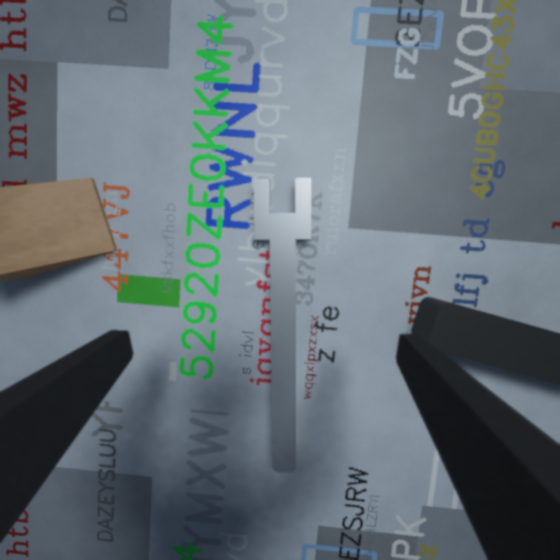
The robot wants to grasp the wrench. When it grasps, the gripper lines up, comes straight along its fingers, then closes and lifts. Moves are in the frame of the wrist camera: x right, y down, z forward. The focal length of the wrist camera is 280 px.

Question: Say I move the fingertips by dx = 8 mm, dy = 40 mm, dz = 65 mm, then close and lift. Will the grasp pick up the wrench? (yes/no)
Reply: yes
